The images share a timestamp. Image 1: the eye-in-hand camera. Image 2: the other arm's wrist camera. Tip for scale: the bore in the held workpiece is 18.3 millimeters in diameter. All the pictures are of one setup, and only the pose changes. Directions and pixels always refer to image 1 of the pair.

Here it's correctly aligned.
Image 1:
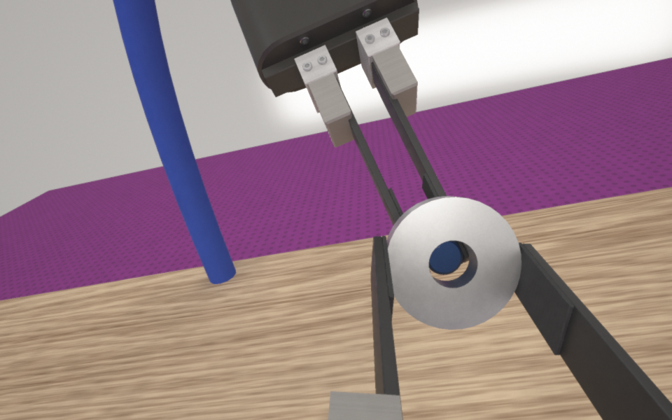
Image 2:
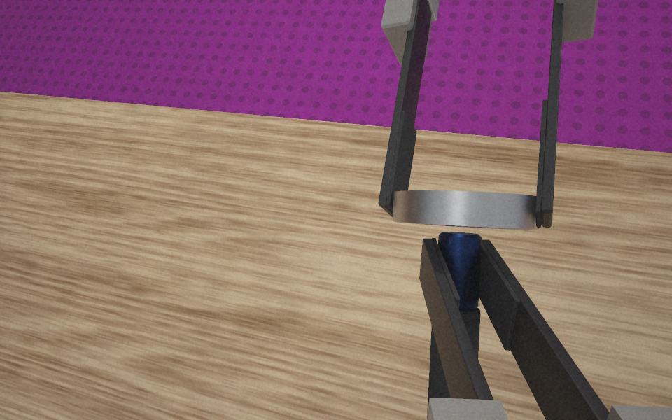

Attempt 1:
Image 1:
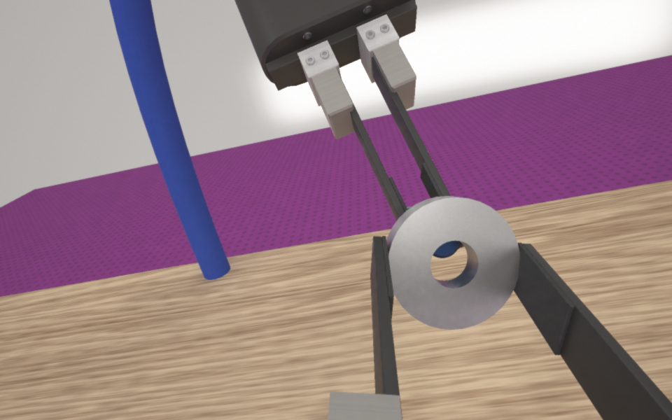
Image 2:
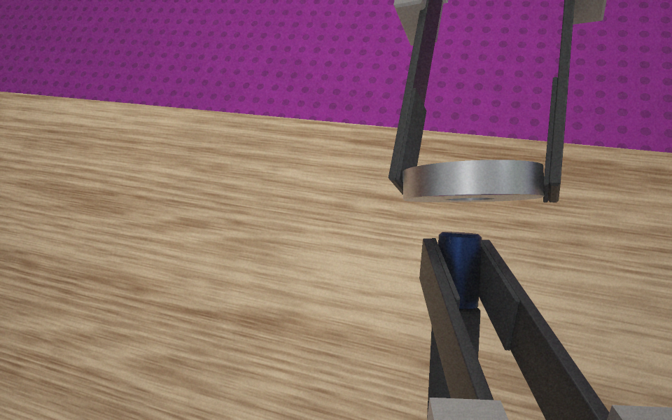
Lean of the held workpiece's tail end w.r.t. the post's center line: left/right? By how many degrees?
right, 3.6 degrees
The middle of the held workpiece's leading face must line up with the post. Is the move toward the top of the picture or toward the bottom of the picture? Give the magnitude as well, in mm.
up, 5.0 mm
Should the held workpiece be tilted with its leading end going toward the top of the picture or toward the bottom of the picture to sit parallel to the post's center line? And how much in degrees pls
down, 0.4 degrees

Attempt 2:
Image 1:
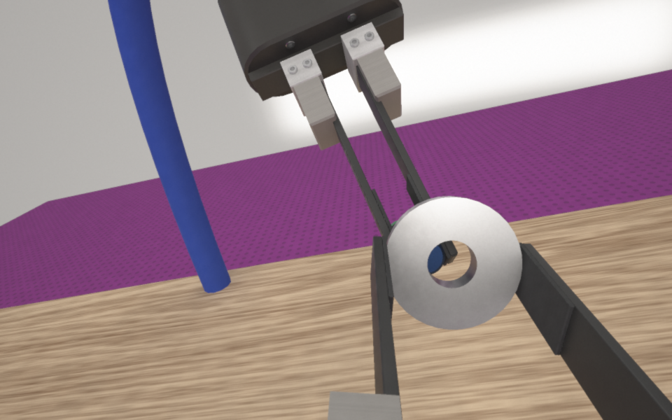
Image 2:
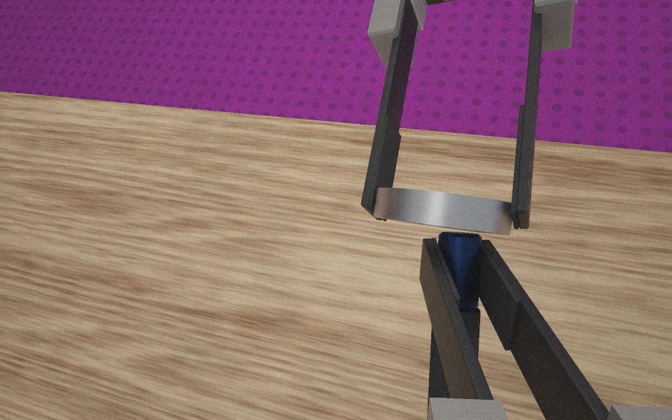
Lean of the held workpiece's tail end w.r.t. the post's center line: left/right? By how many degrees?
left, 4.5 degrees
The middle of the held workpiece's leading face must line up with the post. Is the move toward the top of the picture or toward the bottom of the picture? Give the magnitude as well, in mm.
up, 0.1 mm
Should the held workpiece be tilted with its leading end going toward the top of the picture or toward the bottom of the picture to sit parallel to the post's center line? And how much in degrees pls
down, 1.8 degrees
